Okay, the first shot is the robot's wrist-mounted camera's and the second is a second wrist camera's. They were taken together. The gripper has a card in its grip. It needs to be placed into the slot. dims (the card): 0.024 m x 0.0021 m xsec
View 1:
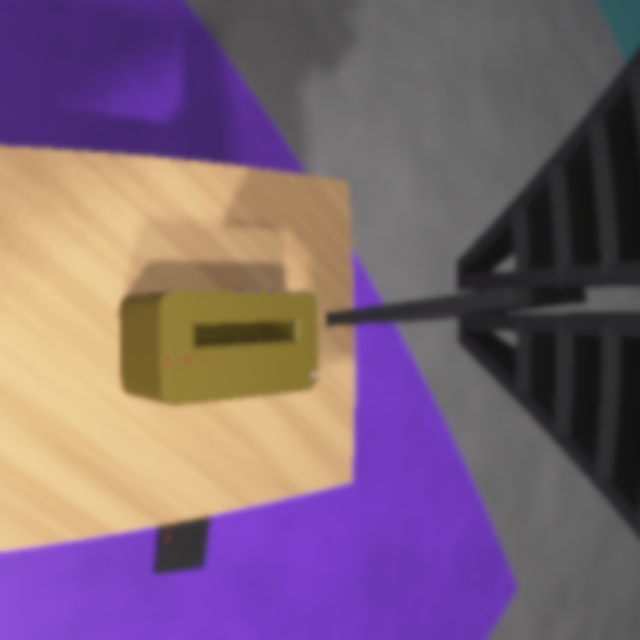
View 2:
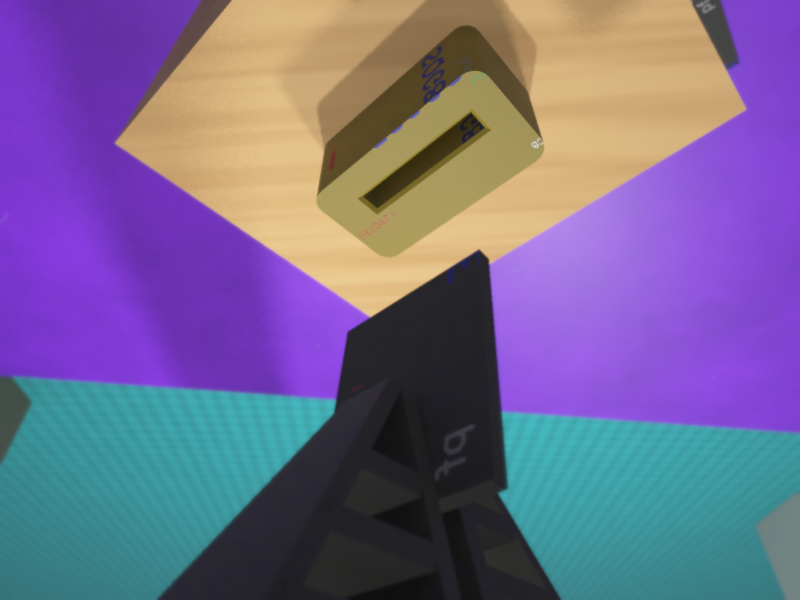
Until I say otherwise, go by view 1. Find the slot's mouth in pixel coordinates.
(249, 332)
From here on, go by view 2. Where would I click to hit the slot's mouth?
(420, 165)
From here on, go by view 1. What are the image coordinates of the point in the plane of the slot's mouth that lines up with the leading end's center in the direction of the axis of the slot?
(250, 317)
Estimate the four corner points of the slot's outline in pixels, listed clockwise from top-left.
(195, 324), (297, 320), (297, 339), (196, 345)
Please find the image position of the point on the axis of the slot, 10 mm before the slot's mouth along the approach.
(281, 333)
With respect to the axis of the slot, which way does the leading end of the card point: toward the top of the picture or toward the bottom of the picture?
Down
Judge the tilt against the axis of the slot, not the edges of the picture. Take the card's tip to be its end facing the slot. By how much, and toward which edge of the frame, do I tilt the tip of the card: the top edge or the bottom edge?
5° toward the top edge
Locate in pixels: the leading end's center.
(377, 317)
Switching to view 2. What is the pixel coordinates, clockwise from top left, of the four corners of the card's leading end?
(347, 330), (479, 248), (489, 257), (357, 338)
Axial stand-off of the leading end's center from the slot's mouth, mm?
34.3 mm
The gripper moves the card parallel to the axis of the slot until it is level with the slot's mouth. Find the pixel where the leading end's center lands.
(410, 154)
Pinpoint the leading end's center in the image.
(413, 296)
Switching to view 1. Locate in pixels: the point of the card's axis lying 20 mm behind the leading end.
(479, 305)
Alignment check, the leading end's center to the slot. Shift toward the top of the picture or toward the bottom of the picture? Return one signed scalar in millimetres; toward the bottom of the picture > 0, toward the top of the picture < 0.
3.0
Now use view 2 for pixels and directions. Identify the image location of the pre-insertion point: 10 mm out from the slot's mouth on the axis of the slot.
(422, 200)
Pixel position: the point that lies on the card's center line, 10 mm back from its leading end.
(410, 351)
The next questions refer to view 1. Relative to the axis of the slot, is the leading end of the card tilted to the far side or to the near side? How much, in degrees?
0°
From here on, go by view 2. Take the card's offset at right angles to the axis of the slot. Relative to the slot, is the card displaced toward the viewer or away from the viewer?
Toward the viewer
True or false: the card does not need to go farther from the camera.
False
